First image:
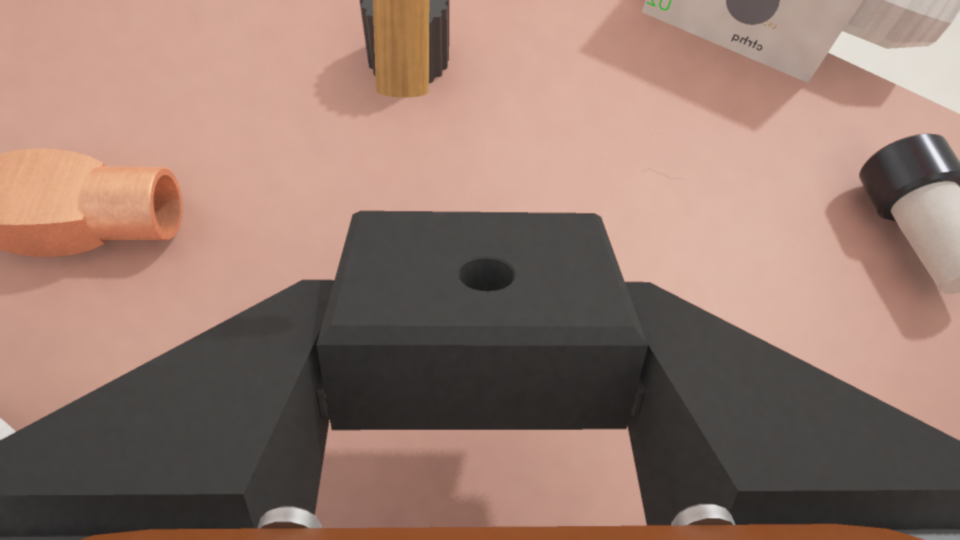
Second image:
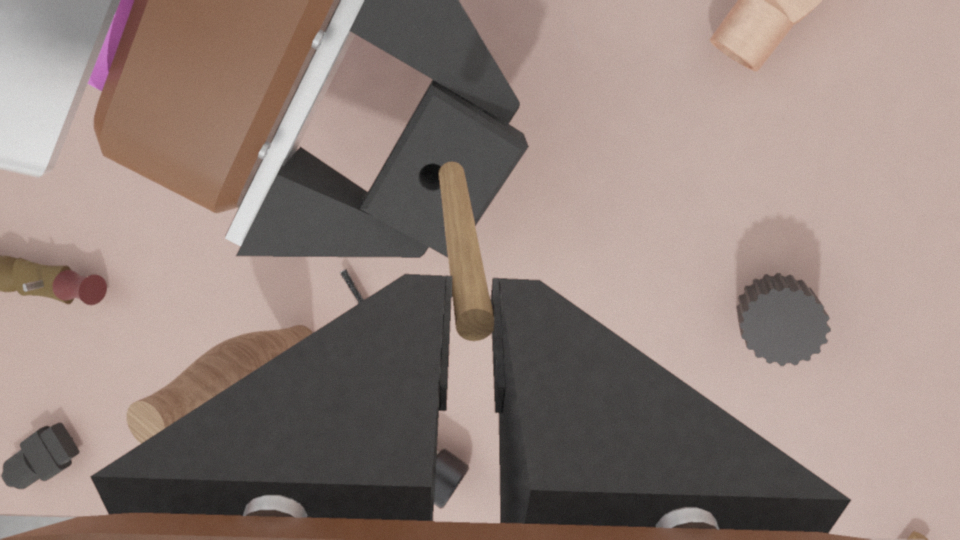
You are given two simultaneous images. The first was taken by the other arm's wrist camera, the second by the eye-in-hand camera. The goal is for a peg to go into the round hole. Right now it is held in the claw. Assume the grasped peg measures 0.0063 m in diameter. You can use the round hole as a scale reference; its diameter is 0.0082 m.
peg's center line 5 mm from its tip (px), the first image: [401, 47]
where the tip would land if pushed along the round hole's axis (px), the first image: [411, 270]
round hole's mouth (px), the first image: [486, 273]
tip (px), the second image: [451, 173]
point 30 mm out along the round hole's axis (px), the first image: [495, 65]
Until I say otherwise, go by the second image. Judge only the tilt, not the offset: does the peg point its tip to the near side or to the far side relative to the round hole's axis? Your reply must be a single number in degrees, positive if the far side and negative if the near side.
-4
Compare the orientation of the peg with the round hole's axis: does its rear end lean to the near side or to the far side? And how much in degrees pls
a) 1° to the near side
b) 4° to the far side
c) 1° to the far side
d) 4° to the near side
b
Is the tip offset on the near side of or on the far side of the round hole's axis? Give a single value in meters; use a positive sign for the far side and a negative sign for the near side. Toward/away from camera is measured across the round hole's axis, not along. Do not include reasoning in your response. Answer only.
-0.0098
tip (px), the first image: [402, 90]
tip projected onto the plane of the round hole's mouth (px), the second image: [453, 146]
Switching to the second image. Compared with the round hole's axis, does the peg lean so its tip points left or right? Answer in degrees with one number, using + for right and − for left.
-5
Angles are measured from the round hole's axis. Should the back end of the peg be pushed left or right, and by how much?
Left, 5°
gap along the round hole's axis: 0.0266 m
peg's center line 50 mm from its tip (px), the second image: [467, 274]
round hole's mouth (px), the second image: [432, 177]
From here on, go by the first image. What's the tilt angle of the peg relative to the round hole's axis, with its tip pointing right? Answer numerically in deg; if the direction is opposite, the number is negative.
-1
